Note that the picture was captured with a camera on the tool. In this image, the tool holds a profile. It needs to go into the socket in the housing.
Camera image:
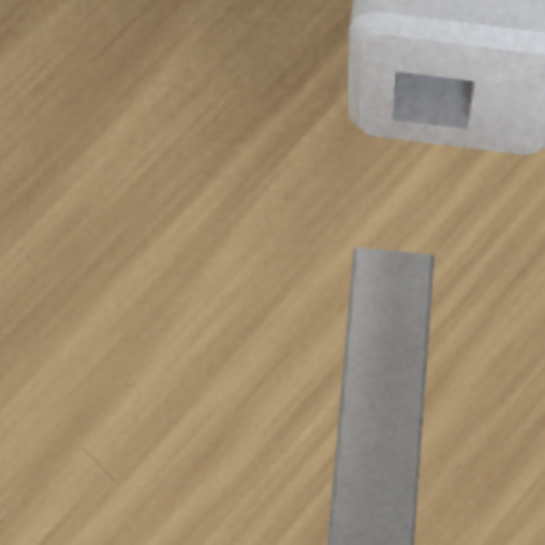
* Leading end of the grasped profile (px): (392, 268)
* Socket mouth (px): (432, 101)
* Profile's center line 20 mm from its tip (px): (380, 419)
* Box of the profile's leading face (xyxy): [351, 246, 435, 288]
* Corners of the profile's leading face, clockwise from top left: (353, 246), (435, 254), (428, 288), (351, 281)
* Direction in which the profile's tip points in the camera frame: [0.07, -0.97, 0.24]
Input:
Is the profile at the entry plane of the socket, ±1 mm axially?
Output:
No
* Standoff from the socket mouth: 26.9 mm
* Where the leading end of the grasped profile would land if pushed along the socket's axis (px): (413, 88)
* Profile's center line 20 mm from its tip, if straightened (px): (374, 415)
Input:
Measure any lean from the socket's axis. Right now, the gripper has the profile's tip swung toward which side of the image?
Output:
Left
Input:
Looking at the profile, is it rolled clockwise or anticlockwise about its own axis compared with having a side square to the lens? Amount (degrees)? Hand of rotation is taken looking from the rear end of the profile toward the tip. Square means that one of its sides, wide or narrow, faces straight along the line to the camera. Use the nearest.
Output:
1 degree clockwise
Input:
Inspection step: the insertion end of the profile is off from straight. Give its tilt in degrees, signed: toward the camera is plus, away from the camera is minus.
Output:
3°
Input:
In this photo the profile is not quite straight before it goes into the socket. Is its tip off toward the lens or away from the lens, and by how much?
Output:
Toward the lens, 3°
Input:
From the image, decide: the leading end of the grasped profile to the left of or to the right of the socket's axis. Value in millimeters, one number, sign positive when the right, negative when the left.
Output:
-2.7
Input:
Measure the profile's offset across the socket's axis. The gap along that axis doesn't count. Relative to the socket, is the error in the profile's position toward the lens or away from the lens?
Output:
Toward the lens
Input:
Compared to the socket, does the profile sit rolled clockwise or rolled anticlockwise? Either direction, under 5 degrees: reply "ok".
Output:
ok
